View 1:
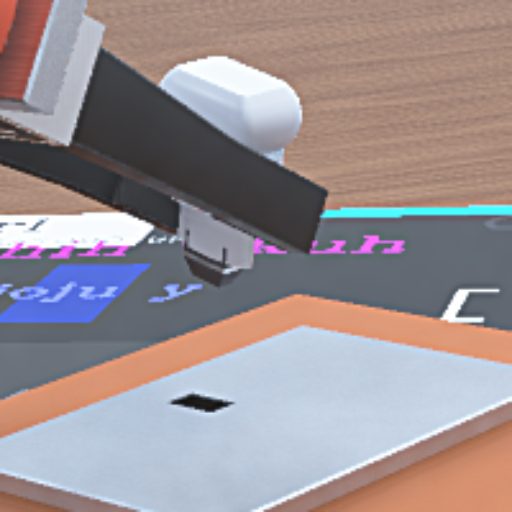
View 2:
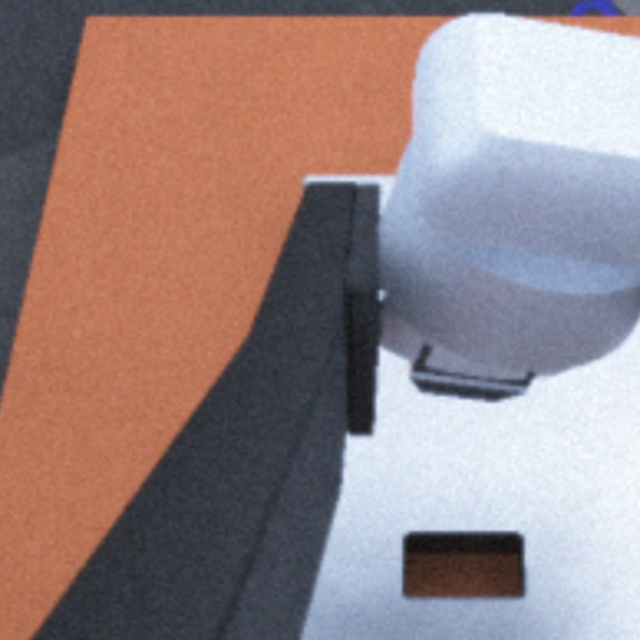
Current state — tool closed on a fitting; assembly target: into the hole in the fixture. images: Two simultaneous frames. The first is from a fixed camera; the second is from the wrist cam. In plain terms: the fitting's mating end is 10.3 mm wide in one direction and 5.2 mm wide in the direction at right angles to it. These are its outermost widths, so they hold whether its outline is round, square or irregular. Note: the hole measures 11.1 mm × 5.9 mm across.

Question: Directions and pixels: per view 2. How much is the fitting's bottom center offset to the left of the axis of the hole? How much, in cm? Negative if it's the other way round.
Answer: +0.12

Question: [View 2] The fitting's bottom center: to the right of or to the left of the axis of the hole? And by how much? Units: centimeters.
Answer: left, 0.12 cm

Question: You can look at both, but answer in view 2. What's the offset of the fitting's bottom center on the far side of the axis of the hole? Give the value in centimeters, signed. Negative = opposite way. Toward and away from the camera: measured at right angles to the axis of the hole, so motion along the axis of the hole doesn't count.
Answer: +0.62

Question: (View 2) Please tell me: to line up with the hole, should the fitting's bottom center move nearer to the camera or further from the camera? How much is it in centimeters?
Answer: nearer, 0.62 cm

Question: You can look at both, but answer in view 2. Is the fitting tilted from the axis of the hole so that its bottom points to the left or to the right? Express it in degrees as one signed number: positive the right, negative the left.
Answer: -14
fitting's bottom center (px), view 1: x=211, y=279
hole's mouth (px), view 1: x=201, y=402
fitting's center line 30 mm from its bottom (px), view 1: x=227, y=125
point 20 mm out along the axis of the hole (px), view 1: x=191, y=297
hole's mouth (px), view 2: x=463, y=564
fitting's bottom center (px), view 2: x=457, y=381
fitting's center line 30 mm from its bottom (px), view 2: x=557, y=169
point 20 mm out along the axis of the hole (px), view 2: x=468, y=457
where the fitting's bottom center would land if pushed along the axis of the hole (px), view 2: x=453, y=502
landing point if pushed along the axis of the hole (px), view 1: x=221, y=392

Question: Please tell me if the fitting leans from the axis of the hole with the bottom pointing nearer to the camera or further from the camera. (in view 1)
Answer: further

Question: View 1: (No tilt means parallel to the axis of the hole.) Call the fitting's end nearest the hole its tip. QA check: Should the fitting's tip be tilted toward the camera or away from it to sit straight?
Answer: The tip should be tilted 10° toward the camera.
